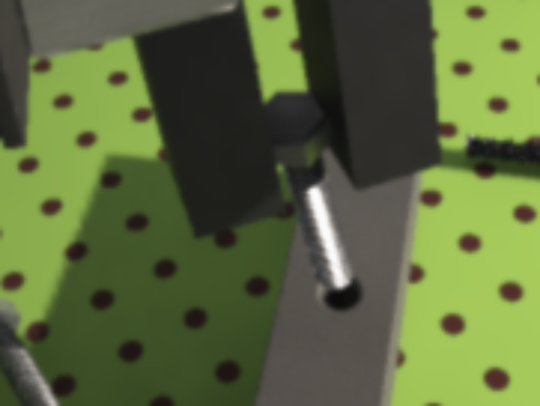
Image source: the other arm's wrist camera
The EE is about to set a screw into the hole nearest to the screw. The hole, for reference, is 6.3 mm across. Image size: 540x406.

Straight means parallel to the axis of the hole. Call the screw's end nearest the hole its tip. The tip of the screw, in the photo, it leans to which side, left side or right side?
right
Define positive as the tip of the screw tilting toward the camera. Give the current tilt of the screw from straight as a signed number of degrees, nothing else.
-2
